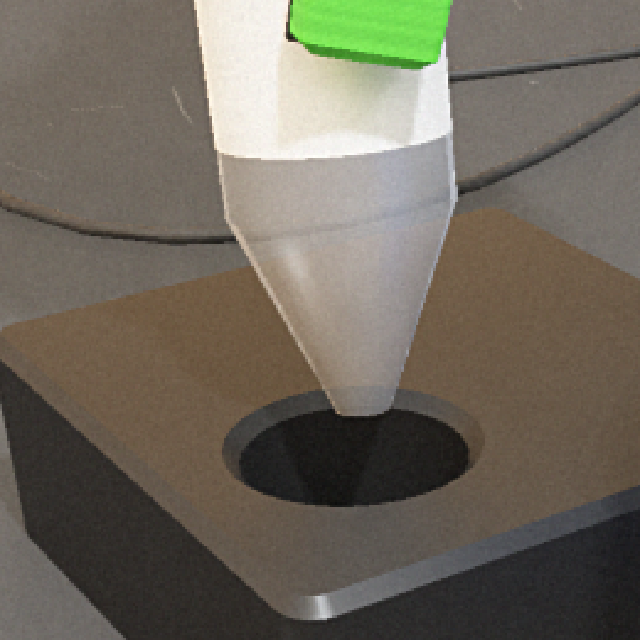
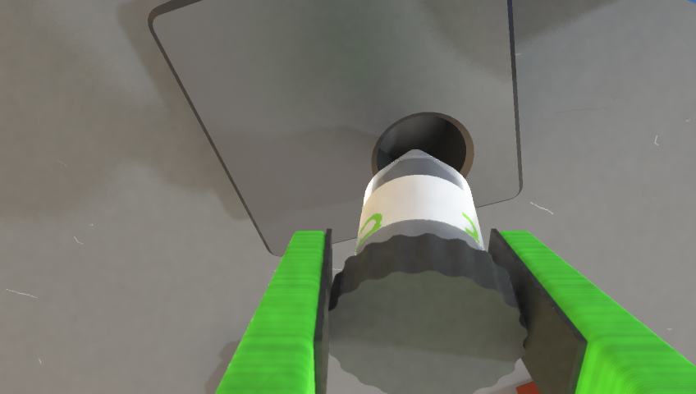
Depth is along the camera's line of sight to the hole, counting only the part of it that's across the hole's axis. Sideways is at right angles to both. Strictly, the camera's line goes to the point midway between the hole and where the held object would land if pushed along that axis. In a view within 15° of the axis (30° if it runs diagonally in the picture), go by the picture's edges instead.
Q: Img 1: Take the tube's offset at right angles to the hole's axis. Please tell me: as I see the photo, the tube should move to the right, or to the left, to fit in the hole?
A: To the left
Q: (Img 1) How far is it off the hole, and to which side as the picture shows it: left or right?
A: 2 mm to the right
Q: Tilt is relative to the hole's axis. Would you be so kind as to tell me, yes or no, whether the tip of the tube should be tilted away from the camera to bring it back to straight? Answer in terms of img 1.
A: Yes
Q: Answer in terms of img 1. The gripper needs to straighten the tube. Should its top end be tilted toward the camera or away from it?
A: toward
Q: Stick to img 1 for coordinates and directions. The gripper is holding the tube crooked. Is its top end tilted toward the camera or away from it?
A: away
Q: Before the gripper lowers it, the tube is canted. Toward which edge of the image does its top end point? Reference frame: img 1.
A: Left
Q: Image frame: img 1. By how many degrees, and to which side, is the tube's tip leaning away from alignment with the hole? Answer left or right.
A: 2 degrees, right
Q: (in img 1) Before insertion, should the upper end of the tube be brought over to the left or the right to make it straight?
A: right
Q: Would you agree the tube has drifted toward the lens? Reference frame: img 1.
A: No
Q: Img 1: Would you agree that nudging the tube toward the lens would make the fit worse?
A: No
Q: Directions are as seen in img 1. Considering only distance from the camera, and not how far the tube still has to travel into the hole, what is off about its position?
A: It is too far from the camera
